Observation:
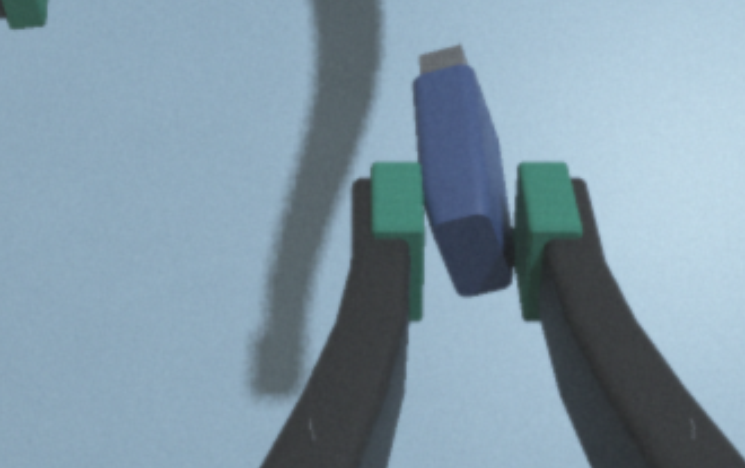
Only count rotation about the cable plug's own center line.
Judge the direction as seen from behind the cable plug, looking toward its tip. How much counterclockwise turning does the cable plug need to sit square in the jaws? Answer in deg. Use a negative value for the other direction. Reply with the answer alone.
-18.0
